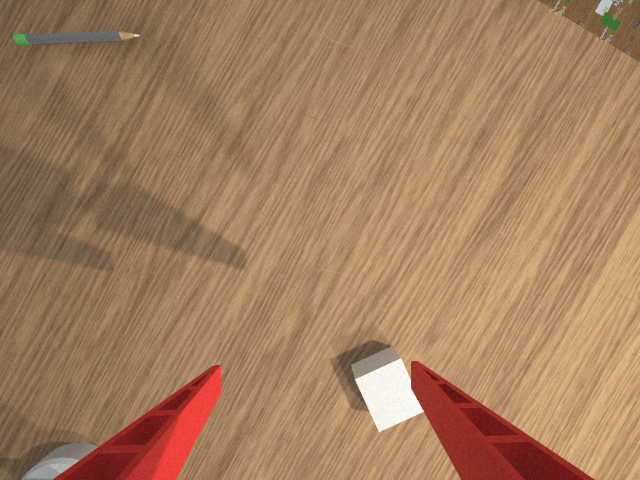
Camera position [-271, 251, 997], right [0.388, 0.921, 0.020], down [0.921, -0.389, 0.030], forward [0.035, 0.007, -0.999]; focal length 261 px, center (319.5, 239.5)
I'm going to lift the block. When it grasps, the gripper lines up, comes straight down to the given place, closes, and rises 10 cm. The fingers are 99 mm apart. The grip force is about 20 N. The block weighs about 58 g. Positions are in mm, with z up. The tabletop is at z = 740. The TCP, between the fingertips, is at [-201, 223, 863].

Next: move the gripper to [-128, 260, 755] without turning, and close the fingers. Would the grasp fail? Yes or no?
No

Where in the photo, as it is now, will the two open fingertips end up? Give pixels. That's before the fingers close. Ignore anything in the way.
[330, 368] and [433, 366]

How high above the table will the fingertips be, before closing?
15 mm

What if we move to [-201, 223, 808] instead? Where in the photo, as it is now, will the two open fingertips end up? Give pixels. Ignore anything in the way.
[248, 336] and [383, 333]

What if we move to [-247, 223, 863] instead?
[184, 296] and [377, 294]
